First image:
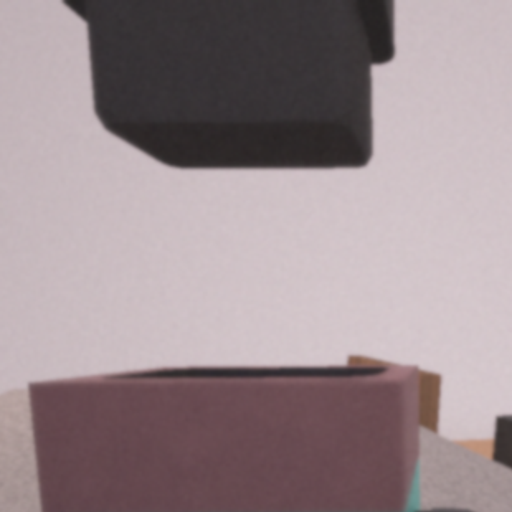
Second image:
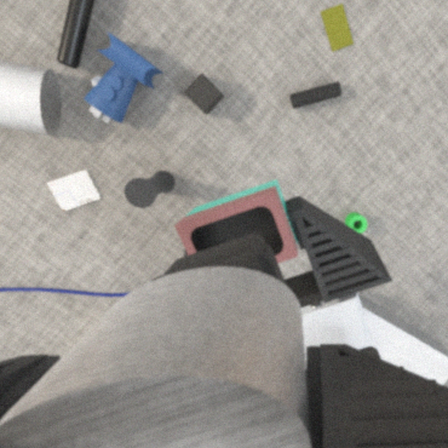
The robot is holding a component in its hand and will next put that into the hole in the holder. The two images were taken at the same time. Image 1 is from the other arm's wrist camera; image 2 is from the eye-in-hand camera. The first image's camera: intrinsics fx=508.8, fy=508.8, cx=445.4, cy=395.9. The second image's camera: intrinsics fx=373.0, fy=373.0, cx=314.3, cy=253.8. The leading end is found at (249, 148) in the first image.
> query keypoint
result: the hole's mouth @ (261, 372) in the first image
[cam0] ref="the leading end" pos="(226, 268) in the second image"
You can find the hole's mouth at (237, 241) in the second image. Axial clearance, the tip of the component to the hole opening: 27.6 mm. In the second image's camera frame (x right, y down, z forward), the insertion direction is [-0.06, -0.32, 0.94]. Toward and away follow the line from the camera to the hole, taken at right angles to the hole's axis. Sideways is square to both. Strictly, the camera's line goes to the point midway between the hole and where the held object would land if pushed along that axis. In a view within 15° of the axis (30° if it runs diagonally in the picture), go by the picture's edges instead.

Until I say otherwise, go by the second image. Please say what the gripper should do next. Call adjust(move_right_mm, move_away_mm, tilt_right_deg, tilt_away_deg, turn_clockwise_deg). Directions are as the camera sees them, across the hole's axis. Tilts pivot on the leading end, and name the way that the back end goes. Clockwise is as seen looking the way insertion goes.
adjust(-0.4, -0.4, 0, 0, 0)
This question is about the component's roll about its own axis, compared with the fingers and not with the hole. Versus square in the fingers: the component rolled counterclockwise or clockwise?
Counterclockwise
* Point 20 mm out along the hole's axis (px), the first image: (253, 213)
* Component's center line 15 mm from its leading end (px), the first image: (242, 16)
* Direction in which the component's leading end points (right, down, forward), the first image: [0.00, 0.99, 0.12]
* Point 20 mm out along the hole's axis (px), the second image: (229, 259)
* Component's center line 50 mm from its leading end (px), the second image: (183, 366)
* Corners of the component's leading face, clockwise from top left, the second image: (174, 260), (259, 231), (277, 277), (195, 304)
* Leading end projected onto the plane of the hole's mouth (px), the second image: (238, 242)
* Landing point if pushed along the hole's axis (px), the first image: (260, 372)
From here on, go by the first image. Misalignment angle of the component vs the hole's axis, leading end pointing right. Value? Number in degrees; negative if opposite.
-0.1
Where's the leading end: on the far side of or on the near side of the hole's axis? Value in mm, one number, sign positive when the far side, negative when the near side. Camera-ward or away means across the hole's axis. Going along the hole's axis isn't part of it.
-0.5
